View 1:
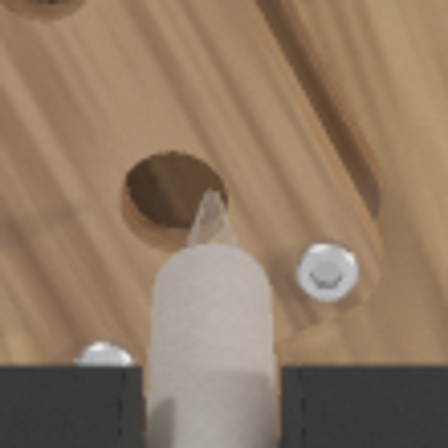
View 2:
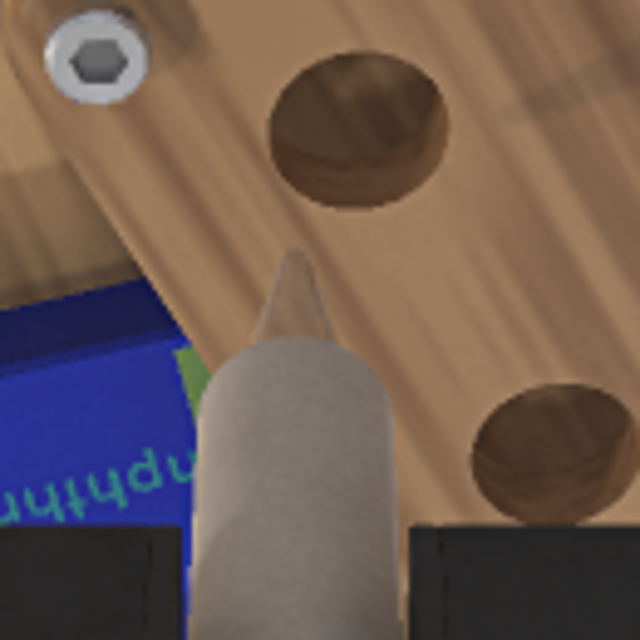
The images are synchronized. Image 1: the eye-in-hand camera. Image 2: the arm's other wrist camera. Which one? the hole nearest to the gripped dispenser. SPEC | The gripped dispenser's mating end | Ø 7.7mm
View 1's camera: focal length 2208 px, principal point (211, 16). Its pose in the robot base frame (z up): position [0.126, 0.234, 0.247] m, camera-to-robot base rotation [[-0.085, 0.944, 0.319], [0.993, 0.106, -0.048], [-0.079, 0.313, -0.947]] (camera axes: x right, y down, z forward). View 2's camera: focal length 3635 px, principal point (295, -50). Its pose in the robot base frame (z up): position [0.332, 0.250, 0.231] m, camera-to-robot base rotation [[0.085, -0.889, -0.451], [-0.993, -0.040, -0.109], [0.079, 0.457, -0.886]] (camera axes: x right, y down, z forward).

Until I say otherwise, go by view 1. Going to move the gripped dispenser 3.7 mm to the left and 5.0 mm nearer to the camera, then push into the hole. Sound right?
No. That move goes the wrong way. Tilt the gripped dispenser's rear end 5 degrees to the left and 4 degrees nearer to the camera, pivoting on its tip. Shift the gripped dispenser 3.7 mm to the left and 5.0 mm further from the camera. Then slide it straight in.
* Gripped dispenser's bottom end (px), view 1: (211, 197)
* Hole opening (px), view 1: (173, 202)
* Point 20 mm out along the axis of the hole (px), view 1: (154, 283)
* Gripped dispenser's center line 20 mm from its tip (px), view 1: (211, 297)
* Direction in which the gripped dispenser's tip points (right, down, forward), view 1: [0.00, -0.39, 0.92]
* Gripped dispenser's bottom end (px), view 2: (295, 259)
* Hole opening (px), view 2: (358, 131)
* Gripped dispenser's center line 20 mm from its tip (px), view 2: (295, 424)
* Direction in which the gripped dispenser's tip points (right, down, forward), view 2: [0.00, -0.39, 0.92]
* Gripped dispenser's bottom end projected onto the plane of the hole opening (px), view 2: (285, 191)
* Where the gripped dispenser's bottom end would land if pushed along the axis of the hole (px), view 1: (217, 167)
